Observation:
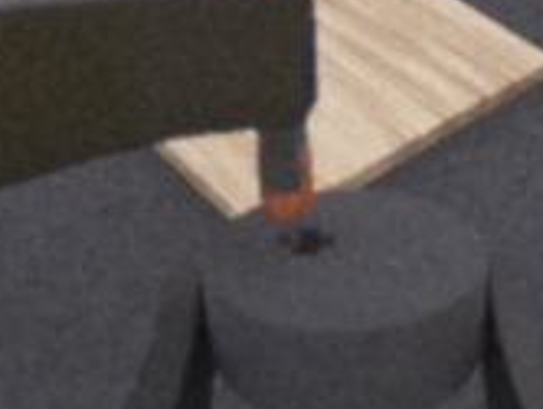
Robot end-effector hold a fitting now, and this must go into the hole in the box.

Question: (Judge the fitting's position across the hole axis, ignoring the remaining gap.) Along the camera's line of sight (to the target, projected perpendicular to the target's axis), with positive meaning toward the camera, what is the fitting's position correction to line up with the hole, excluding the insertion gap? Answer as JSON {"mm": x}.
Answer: {"mm": 2.5}

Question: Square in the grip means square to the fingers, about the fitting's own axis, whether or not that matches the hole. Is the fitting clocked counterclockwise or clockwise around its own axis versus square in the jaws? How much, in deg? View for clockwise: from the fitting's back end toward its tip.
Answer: Hard to tell from this view: somewhere between 41° clockwise and 12° clockwise. I'd look again from closer, or from another side.

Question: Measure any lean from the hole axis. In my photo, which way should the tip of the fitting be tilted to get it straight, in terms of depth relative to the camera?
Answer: Toward the camera

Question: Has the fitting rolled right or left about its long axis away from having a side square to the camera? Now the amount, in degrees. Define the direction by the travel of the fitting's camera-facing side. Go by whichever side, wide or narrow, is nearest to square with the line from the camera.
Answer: Unclear from this view: probably between 18° left and 12° right. I'd look again from closer, or from another side.

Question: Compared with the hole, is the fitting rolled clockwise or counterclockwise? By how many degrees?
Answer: Hard to tell from this view: somewhere between 10° clockwise and 20° counterclockwise. A closer look or another angle would help.
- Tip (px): [287, 201]
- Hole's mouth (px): [306, 240]
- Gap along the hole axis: 5.4 mm
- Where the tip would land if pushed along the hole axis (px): [289, 233]
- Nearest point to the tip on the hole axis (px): [305, 208]
